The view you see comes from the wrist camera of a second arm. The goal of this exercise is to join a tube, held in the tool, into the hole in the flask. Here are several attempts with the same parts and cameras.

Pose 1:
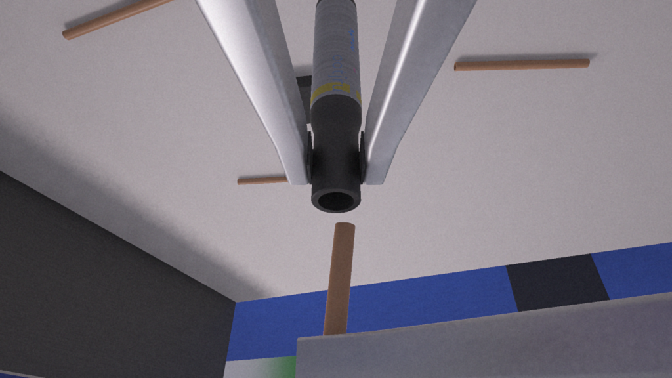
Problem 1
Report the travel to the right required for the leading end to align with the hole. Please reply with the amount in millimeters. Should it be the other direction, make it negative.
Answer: -3
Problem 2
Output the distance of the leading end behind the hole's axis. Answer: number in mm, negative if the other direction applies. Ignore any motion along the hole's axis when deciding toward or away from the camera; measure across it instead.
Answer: 11
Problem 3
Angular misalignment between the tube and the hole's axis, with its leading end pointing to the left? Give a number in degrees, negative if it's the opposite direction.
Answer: -6.0

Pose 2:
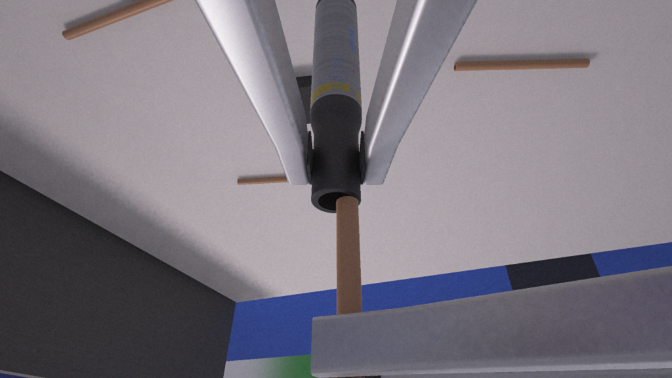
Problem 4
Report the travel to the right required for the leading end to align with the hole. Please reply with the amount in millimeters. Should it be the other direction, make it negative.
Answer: -4
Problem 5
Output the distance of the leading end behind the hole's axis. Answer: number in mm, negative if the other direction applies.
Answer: -1
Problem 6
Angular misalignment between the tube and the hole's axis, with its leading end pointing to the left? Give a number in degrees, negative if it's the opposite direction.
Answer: 0.1

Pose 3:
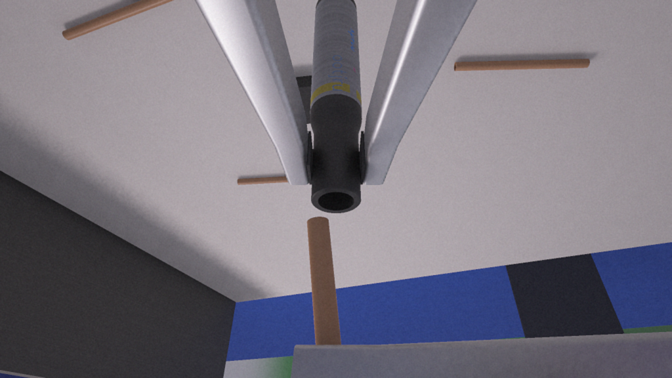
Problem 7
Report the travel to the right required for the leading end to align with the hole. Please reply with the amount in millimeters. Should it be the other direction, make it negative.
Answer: 7
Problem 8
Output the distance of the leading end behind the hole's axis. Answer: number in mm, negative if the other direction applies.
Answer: 2
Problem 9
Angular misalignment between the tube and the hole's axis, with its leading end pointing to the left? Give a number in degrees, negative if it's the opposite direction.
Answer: 6.0

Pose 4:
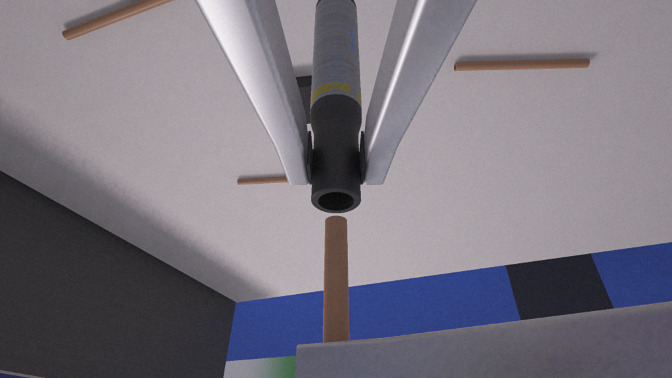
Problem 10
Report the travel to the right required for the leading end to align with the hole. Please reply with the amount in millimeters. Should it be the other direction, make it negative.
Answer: 0
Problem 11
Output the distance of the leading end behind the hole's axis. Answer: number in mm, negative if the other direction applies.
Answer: 0
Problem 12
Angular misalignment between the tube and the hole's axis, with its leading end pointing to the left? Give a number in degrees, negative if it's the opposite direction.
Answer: 0.0

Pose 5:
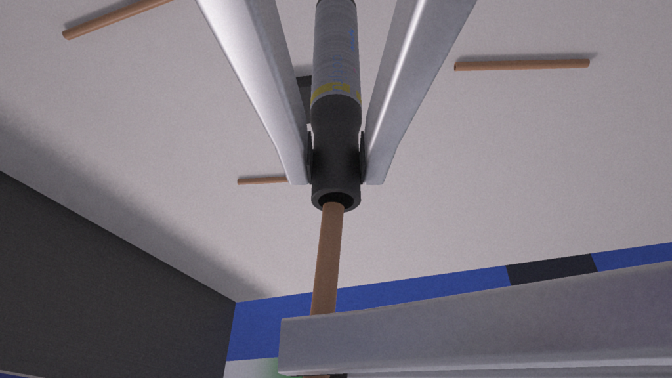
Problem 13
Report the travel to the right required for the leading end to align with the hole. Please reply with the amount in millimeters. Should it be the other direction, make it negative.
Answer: 1
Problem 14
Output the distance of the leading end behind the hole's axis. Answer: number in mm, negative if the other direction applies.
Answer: 3
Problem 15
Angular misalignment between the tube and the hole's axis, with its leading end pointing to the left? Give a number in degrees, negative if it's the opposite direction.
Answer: -5.0

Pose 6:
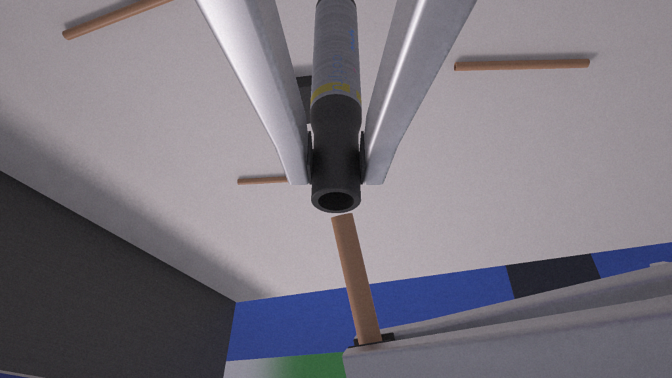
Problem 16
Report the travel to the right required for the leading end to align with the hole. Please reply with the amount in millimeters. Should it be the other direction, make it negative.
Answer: -2
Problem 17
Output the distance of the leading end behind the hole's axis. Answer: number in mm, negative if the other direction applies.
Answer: -1
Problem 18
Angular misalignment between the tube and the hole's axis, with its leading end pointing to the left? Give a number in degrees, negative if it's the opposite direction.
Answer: 12.5

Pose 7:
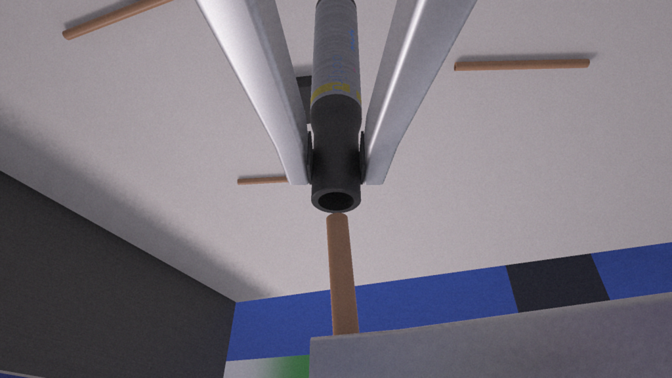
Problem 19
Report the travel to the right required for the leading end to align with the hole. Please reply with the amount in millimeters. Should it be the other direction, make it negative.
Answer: 0
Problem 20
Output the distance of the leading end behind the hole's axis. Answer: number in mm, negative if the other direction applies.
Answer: 2
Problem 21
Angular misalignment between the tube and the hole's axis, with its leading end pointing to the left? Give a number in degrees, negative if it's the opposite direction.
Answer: 3.9

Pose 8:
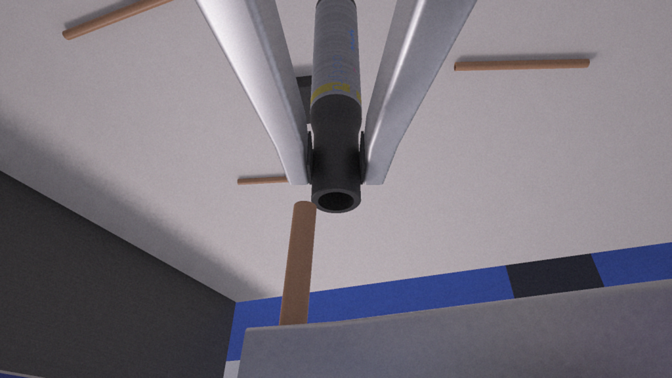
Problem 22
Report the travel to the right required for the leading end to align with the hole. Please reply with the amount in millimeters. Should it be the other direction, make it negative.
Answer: 11
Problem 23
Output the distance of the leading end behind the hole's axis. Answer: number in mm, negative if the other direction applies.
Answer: -6
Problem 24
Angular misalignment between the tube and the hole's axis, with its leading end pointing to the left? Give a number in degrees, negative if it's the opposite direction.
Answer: -2.5
